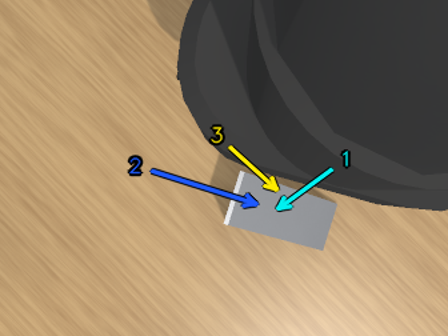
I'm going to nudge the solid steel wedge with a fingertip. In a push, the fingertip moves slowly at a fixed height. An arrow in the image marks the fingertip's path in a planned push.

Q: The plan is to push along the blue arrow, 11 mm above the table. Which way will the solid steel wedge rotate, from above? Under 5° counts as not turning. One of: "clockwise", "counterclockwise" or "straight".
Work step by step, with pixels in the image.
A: The push goes from [152, 171] to [255, 203].
In the image, it goes mostly right.
The center of mass is at [268, 208].
The push's line passes through the center of mass.
Pushing right, through the center of mass, slides it with almost no turn.
Answer: straight
